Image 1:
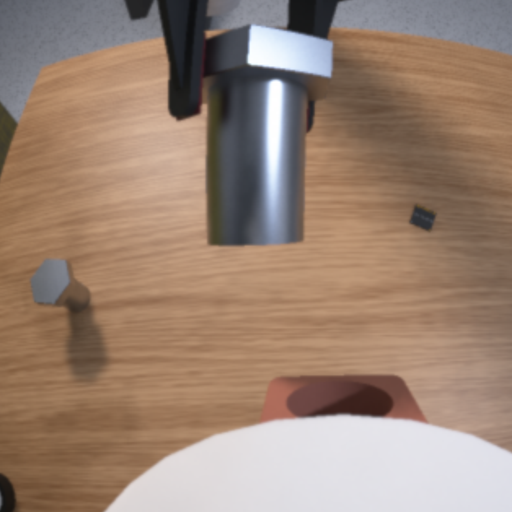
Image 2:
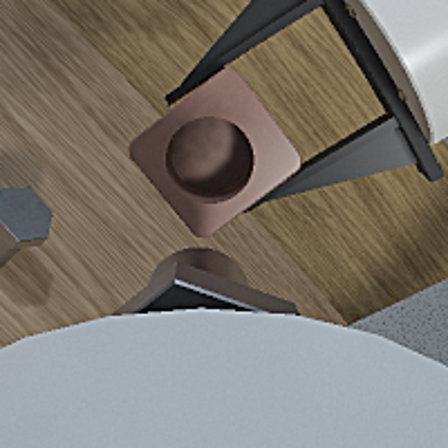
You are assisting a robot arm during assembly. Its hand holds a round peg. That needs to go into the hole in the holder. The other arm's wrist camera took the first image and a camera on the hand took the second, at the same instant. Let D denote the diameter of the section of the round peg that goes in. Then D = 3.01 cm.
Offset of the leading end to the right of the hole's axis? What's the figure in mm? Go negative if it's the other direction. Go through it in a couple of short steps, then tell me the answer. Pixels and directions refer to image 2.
Leading end at (198, 298), hole at (209, 160)
Gap along the axis ≈ 43.9 mm
Pushed straight in, it lands at (201, 253)
Its miss has a component of 6.9 px to the left
Scale that way ≈ 2.85 px/mm
Offset = 6.9 / 2.85 = 2.4 mm
Answer: -2.4
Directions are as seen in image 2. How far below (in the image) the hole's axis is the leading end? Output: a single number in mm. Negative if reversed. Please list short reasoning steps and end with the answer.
Leading end at (198, 298), hole at (209, 160)
Gap along the axis ≈ 43.9 mm
Pushed straight in, it lands at (201, 253)
Its miss has a component of 93.6 px toward the bottom of the picture
Scale that way ≈ 2.78 px/mm
Offset = 93.6 / 2.78 = 33.7 mm
Answer: 33.7
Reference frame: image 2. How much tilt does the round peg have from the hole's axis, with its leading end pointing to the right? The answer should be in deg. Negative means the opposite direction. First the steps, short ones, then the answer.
Leading end at (198, 298)
10 mm back along its center line: (198, 310)
If it were straight, that would be at (197, 311)
The difference has a component of 1.0 px to the right
At about 3.72 px/mm, that's 1.0 / 3.72 = 0.3 mm
Its back end leans asin(0.3 / 10) = 2° that way, so its leading end points to the left
Answer: -2
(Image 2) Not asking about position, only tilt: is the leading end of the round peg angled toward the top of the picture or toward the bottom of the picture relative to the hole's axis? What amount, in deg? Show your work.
Leading end at (198, 298)
10 mm back along its center line: (198, 310)
If it were straight, that would be at (197, 311)
The difference has a component of 1.5 px toward the top of the picture
At about 3.44 px/mm, that's 1.5 / 3.44 = 0.4 mm
Its back end leans asin(0.4 / 10) = 2° that way, so its leading end points toward the bottom of the picture
Answer: Down, 2°
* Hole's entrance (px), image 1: (339, 400)
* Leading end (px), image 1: (255, 241)
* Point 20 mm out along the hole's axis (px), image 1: (340, 332)
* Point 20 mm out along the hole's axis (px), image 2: (209, 168)
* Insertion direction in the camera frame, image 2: [0.06, -0.31, 0.95]
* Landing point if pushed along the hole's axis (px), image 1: (261, 373)
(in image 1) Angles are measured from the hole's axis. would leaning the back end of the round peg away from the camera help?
yes
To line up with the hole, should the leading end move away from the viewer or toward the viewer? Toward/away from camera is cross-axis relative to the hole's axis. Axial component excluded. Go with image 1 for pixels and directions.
Toward
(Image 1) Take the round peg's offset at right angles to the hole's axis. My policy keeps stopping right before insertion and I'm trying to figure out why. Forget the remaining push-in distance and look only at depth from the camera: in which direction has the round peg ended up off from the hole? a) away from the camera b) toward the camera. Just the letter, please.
a
